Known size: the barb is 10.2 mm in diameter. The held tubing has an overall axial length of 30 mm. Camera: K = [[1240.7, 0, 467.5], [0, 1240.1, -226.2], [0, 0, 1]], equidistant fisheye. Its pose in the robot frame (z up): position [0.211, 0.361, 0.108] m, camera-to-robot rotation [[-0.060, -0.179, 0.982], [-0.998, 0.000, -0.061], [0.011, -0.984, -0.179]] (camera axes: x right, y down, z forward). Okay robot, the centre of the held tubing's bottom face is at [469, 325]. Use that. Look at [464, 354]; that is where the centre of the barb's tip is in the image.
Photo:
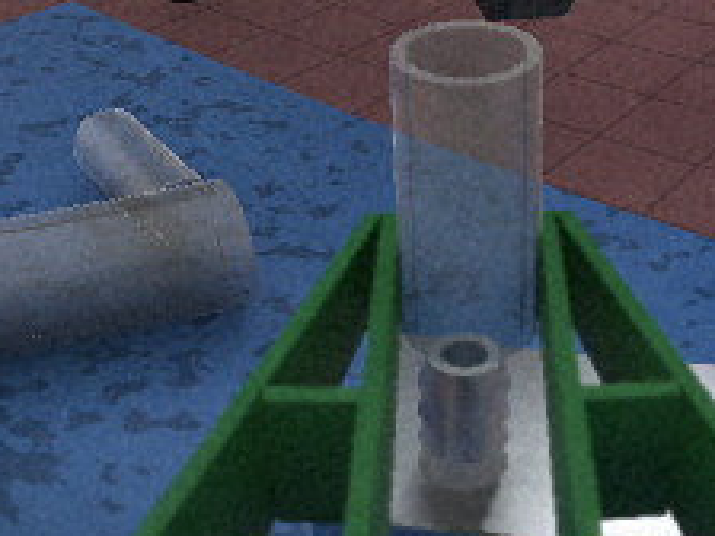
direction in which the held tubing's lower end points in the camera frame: [0.01, 0.98, 0.21]
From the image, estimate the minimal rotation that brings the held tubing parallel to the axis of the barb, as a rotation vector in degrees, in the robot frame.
[1, 2, 0]
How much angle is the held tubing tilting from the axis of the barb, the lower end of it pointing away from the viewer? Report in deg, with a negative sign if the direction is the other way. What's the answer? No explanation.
2
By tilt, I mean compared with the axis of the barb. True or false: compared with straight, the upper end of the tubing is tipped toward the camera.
True
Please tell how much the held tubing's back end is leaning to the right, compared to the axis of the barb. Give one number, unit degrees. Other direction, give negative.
-1
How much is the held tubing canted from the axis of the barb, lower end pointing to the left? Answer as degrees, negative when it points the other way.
-1
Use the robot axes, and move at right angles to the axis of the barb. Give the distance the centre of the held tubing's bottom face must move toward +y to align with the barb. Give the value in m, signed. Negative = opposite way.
-0.0001
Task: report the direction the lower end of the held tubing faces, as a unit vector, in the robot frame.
[0.03, -0.02, -1.00]
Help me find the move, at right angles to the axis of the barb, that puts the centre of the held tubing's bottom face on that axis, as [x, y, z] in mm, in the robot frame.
[9.1, -0.1, 0.0]
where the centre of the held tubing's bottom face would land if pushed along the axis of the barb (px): [468, 406]
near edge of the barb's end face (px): [464, 376]
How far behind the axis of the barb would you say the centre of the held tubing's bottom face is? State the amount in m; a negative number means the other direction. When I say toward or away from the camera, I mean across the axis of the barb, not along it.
-0.0091
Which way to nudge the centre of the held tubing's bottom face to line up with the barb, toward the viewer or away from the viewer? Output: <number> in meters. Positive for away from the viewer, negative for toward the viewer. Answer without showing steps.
0.0091
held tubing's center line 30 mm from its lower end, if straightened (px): [473, 46]
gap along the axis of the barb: 0.0106 m
